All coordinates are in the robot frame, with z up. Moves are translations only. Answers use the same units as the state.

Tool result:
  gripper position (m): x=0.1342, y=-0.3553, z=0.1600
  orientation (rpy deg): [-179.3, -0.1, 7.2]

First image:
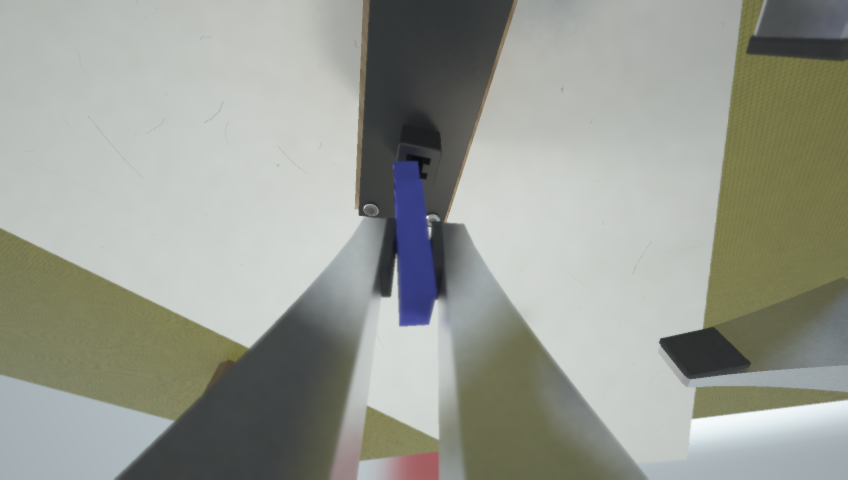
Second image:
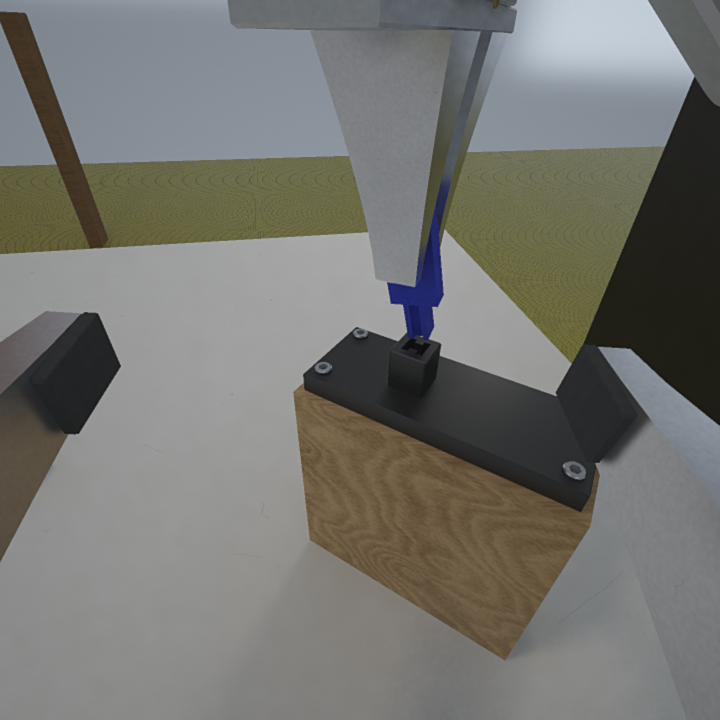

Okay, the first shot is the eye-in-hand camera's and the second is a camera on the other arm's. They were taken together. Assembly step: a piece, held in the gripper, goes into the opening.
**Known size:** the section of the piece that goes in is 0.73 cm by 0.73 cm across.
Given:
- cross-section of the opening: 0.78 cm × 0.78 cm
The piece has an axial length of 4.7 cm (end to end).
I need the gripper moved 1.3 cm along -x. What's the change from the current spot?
x=-0.0130, y=0.0000, z=0.0000
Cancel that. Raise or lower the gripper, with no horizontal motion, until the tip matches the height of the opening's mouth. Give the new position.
x=0.1342, y=-0.3553, z=0.1565
